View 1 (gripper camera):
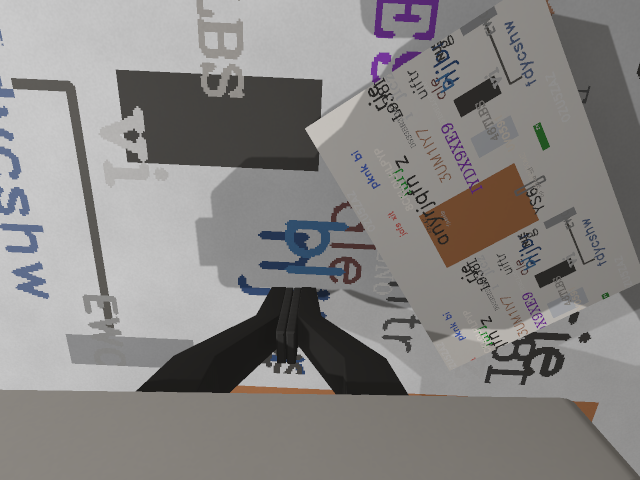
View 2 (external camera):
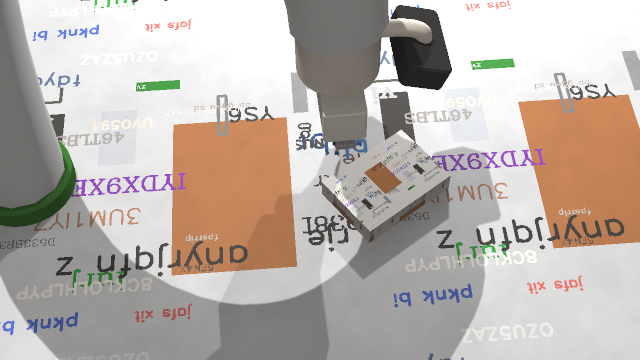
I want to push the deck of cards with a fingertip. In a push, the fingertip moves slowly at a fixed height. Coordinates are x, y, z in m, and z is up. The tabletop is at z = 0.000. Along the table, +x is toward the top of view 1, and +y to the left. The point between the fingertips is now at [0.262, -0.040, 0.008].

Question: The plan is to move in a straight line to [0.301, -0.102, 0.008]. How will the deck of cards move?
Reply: It slides along with almost no turn.

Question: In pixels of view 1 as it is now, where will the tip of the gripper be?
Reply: [494, 188]

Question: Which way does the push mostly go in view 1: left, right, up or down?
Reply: right

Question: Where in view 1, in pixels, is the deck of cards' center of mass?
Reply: [473, 202]

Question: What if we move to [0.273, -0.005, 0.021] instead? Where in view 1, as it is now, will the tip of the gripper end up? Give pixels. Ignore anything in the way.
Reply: [173, 286]

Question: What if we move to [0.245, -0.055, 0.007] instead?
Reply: [335, 342]

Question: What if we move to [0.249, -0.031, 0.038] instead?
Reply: [251, 392]

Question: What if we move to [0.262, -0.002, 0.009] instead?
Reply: [182, 300]
